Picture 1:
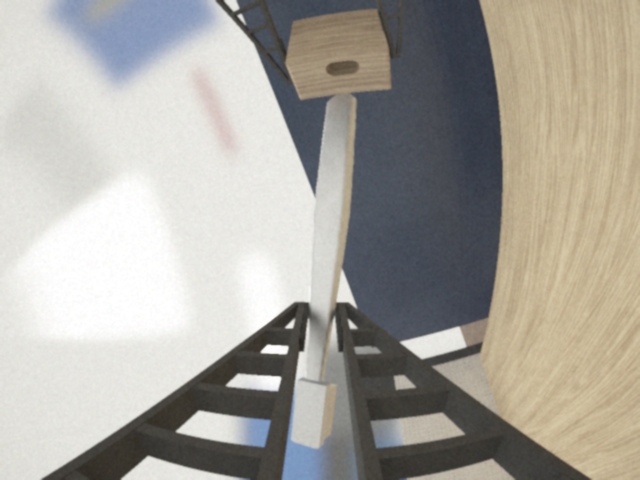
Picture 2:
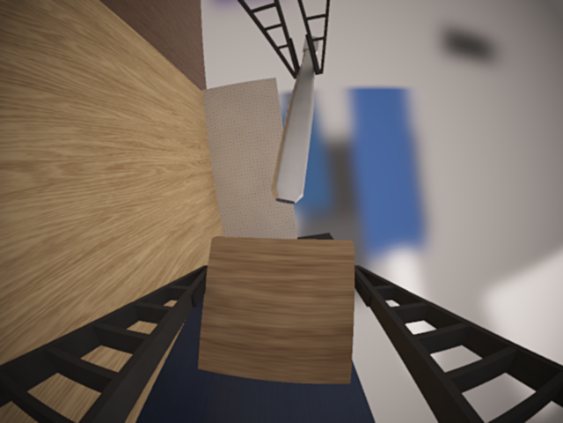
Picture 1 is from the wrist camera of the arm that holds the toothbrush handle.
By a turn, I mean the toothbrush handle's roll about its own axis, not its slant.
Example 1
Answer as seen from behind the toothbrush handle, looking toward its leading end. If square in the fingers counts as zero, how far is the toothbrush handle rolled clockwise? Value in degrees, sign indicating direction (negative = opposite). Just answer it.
-24

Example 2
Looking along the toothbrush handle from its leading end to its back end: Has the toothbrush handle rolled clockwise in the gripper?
Yes

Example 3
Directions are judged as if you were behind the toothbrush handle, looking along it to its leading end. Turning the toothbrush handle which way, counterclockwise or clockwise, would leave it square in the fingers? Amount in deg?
24° clockwise

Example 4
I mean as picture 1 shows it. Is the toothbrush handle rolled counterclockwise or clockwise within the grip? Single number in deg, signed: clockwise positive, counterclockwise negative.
-24
